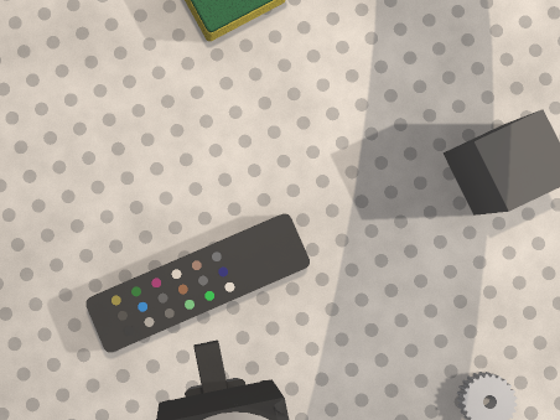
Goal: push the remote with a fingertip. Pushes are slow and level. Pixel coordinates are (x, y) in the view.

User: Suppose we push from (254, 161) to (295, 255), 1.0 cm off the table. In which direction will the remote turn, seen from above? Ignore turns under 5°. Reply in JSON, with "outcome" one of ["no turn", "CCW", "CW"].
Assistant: {"outcome": "CW"}
